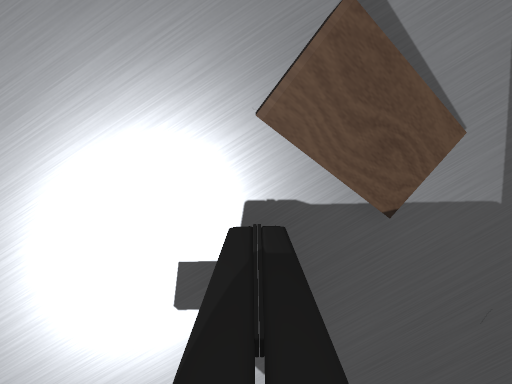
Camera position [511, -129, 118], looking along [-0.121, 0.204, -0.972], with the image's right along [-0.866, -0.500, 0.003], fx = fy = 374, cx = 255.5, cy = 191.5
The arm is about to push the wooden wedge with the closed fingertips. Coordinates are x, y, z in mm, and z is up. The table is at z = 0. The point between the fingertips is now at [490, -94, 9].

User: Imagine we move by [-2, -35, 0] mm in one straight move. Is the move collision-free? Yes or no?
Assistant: No

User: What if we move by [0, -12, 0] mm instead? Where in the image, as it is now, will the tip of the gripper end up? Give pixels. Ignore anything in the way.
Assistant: [276, 204]
